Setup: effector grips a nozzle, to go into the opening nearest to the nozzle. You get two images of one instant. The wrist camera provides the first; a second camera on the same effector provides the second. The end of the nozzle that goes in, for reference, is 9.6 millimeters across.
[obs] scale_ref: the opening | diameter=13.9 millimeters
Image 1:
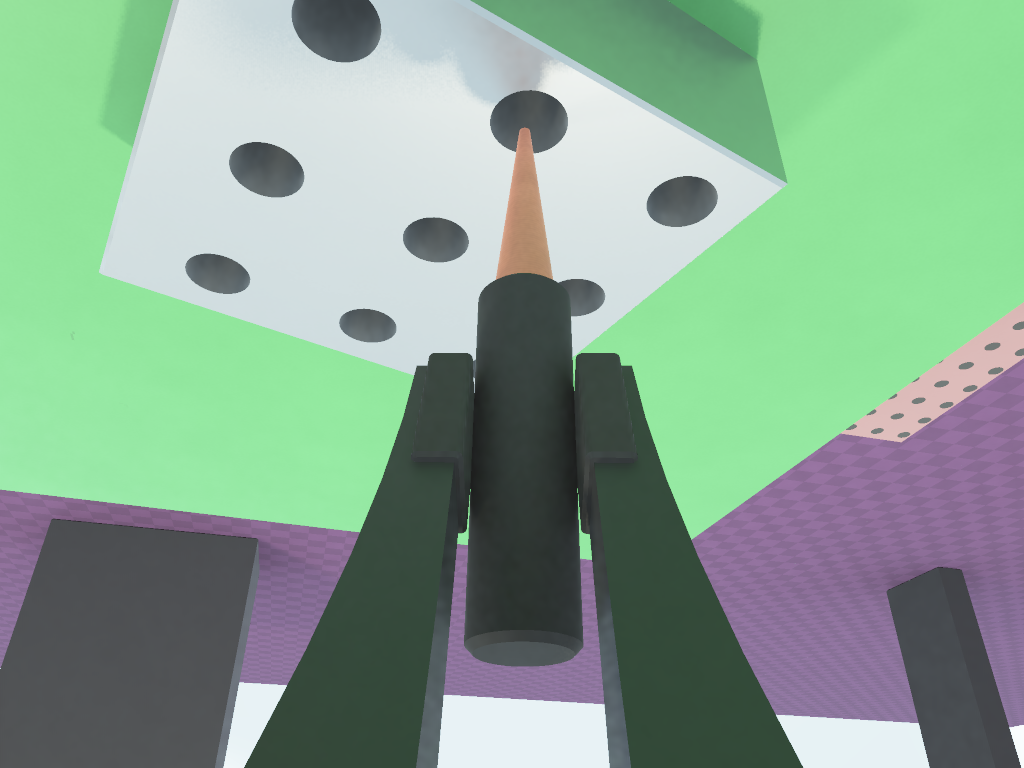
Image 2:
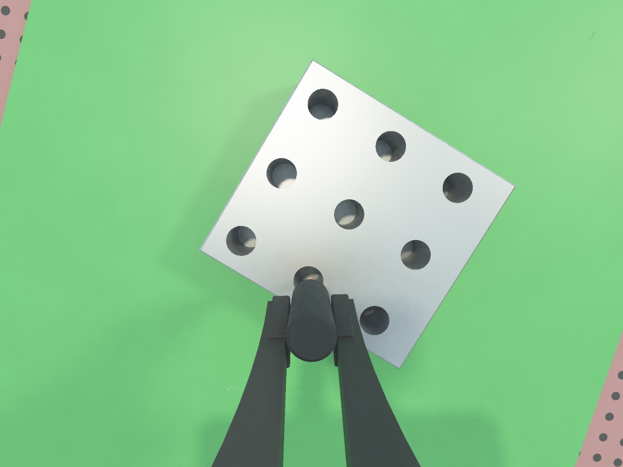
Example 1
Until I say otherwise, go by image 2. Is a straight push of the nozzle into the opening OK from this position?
Yes. It's lined up and straight, so slide it straight in.
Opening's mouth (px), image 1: [529, 123]
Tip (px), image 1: [524, 132]
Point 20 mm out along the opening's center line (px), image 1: [529, 205]
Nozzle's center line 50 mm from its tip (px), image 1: [524, 366]
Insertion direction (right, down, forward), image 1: [0.01, -0.85, 0.53]
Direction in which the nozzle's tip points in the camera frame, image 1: [0.01, -0.84, 0.53]
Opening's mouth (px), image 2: [308, 281]
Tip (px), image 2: [310, 279]
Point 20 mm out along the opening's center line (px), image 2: [308, 289]
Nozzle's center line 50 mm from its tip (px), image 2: [310, 304]
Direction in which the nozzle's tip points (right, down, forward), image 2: [-0.01, -0.08, 1.00]
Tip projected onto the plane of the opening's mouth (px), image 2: [310, 278]
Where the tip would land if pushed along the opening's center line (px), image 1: [524, 127]
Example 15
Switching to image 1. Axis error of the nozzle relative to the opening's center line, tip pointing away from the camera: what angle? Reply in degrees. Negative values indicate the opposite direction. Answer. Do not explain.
0.2
